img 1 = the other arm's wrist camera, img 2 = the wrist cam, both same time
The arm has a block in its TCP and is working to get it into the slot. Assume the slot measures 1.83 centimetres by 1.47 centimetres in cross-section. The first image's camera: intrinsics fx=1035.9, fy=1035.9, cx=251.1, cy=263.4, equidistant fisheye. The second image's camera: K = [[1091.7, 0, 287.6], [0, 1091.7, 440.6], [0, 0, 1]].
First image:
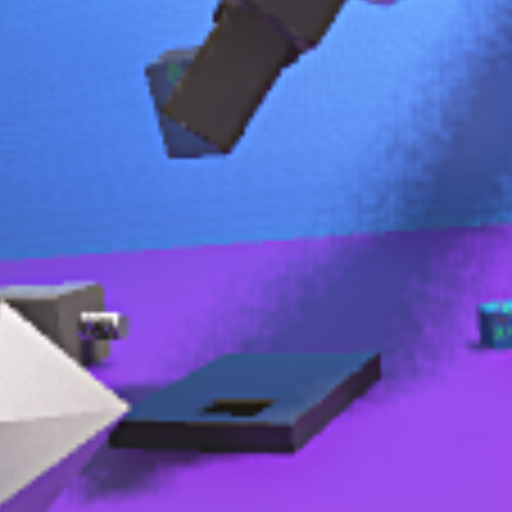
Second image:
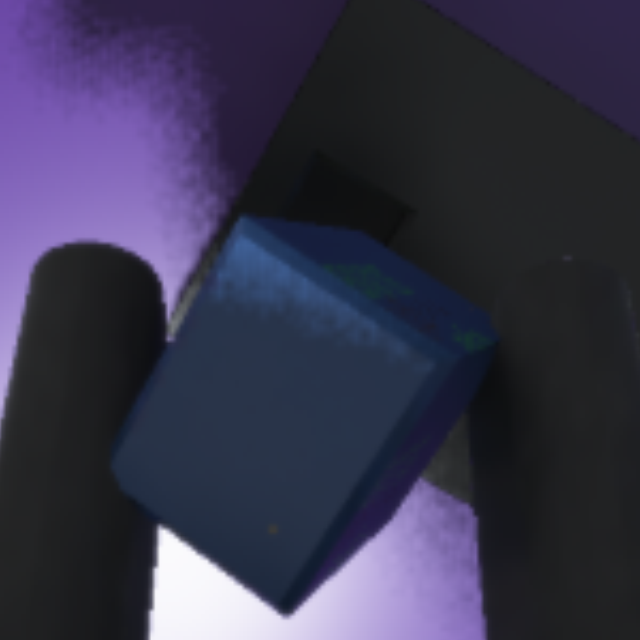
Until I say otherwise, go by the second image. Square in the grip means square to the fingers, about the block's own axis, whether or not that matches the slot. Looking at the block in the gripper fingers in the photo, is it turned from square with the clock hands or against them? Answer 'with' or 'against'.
with
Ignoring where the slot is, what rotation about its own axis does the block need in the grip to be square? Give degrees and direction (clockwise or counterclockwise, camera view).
30° counterclockwise
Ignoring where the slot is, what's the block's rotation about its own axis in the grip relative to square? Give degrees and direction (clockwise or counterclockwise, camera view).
30° clockwise
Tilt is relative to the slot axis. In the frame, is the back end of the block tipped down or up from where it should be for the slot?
up
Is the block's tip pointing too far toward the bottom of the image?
Yes
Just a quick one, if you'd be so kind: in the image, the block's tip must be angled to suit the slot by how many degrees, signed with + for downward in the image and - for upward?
-8°
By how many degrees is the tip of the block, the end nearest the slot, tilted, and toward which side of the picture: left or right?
18° to the right
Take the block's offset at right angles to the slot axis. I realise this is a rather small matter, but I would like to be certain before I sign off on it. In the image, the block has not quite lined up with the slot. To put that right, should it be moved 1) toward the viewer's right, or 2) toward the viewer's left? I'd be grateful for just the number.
2
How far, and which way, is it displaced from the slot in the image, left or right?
2 mm right
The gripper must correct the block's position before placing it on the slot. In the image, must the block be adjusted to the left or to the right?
To the left
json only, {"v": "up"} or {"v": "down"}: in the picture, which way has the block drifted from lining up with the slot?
{"v": "down"}
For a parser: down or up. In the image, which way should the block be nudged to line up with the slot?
up
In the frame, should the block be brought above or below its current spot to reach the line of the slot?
Above
